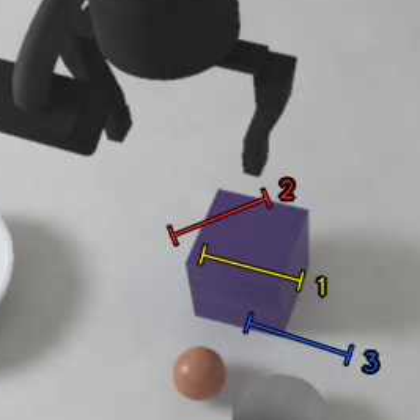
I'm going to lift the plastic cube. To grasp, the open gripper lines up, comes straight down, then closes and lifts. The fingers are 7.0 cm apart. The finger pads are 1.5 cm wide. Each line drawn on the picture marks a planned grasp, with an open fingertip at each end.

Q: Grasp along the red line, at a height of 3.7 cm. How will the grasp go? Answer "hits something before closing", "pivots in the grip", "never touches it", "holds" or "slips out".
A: slips out
